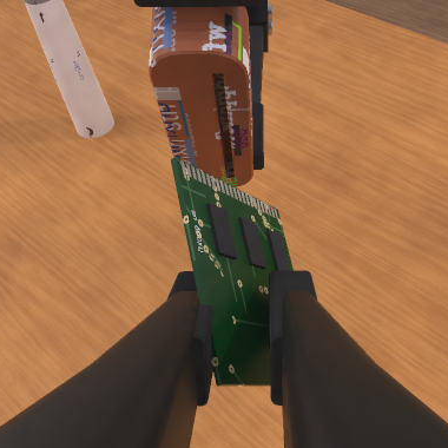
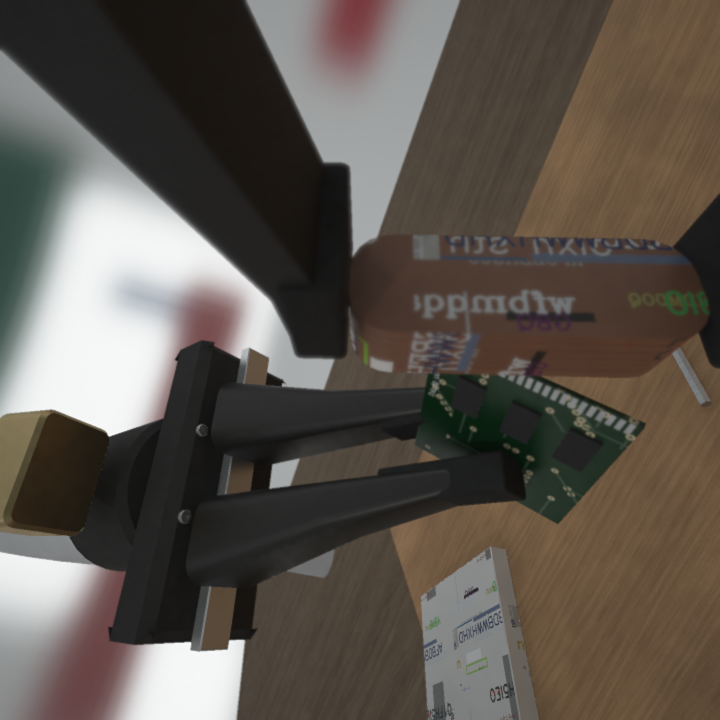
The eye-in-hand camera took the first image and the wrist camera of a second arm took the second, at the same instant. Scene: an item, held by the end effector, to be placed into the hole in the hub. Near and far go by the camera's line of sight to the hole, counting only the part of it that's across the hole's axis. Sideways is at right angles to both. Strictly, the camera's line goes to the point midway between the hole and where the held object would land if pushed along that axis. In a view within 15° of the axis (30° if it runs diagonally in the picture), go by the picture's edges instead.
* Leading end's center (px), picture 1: (230, 187)
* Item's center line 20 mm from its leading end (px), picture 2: (510, 422)
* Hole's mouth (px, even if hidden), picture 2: (505, 346)
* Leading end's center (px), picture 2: (532, 374)

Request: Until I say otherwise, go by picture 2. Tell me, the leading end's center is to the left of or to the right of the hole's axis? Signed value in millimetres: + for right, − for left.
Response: 8

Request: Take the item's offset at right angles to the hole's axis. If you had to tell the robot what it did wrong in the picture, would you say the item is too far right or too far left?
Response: I'd say it's too far right.

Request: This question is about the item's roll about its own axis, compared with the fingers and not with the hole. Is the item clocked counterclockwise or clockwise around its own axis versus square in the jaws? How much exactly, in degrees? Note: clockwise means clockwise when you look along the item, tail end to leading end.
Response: 31.3° counterclockwise

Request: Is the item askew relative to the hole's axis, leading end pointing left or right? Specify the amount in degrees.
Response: 6.8° left

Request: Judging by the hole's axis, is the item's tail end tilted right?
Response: Yes
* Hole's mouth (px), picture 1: (225, 135)

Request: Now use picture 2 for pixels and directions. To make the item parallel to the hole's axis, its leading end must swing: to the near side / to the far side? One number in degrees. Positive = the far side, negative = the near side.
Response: -10.4

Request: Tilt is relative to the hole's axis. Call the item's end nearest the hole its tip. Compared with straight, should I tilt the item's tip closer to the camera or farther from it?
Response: Closer to the camera.
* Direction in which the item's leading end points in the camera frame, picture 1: [-0.23, -0.93, 0.29]
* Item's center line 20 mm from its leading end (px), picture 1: (246, 255)
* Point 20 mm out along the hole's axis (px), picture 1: (224, 205)
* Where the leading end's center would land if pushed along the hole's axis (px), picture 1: (231, 152)

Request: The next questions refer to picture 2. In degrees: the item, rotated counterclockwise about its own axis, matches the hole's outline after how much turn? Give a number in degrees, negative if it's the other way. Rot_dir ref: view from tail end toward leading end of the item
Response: -31.3

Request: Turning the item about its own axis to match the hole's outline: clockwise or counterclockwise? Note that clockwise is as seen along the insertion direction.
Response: Clockwise
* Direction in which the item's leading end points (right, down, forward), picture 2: [0.00, -0.64, -0.77]
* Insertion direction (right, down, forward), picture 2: [-0.01, -0.46, -0.89]
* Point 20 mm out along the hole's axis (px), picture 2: (483, 386)
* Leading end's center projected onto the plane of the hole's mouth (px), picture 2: (549, 352)

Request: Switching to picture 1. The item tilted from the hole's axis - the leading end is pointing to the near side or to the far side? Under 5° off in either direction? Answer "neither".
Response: neither

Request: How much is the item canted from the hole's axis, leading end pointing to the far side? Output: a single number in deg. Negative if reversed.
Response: 1.1
